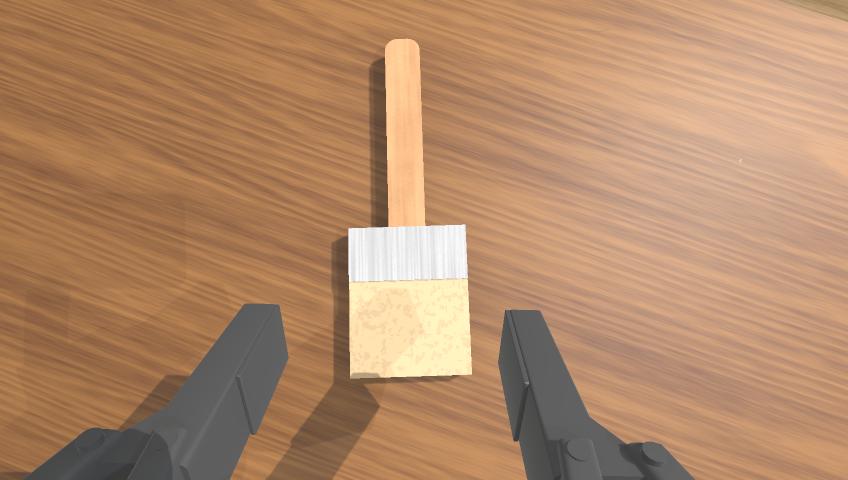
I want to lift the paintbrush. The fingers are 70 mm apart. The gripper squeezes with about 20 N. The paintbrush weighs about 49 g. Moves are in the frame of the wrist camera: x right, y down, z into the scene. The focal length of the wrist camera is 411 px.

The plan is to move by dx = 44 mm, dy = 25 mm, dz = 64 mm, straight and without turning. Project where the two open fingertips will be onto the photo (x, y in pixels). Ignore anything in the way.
[420, 354] and [567, 358]

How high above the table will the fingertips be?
9 mm

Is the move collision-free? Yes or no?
No

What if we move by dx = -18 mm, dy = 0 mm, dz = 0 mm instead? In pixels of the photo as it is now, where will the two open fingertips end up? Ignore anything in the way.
[228, 331] and [445, 337]

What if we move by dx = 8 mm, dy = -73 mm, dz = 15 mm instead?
[321, 119] and [516, 123]

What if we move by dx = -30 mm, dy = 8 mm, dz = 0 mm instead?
[191, 357] and [408, 362]

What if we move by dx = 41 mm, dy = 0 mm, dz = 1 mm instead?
[410, 331] and [625, 336]

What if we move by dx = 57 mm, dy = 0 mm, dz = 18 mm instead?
[457, 320] and [648, 325]

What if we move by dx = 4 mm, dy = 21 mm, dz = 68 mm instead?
[339, 344] and [482, 347]

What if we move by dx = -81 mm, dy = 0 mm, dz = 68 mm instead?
[166, 300] and [309, 304]

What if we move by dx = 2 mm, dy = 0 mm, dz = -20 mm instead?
[266, 348] and [521, 354]
